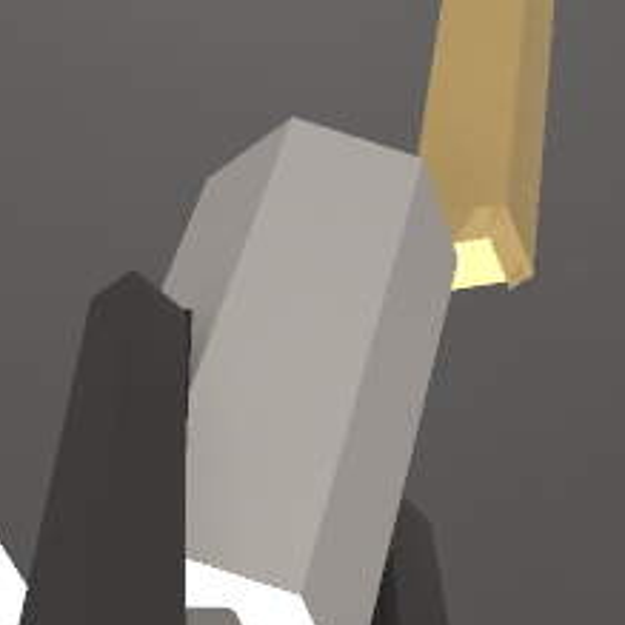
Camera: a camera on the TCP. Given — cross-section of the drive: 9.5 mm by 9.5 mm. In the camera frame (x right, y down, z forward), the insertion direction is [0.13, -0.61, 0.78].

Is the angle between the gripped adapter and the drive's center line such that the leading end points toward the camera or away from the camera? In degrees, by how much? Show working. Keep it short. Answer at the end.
Leading end at (333, 216)
30 mm back along its center line: (248, 477)
If it were straight, that would be at (279, 484)
The difference has a component of 0.6 px toward the camera
At about 8.21 px/mm, that's 0.6 / 8.21 = 0.1 mm
Its tail end leans asin(0.1 / 30) = 0° that way
=> 0°
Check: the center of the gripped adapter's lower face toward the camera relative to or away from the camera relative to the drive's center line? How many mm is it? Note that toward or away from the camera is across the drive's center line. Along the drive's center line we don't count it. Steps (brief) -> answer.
Leading end at (333, 216), drive at (468, 264)
Gap along the axis ≈ 1.0 mm
Pushed straight on, it lands at (335, 208)
Its miss has a component of 33.2 px toward the camera
Scale that way ≈ 7.94 px/mm
Offset = 33.2 / 7.94 = 4.2 mm
=> 4.2 mm toward
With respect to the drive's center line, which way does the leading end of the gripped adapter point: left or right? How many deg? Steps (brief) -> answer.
Leading end at (333, 216)
30 mm back along its center line: (248, 477)
If it were straight, that would be at (279, 484)
The difference has a component of 31.9 px left
At about 12.97 px/mm, that's 31.9 / 12.97 = 2.5 mm
Its tail end leans asin(2.5 / 30) = 5° that way, so its leading end points right
=> 5° right
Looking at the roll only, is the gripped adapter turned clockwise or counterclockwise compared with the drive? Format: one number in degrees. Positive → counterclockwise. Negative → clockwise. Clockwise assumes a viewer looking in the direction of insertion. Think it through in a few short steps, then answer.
Across its leading end, its midline runs from (229, 225) to (441, 207)
Matched to the drive, that would run from (231, 229) to (440, 203)
So it's rolled about 3° clockwise
=> -3
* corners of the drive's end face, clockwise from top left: (414, 240), (497, 227), (521, 287), (441, 300)
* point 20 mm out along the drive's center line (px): (448, 435)
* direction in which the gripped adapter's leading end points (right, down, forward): [0.21, -0.59, 0.78]
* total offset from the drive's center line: 13.4 mm
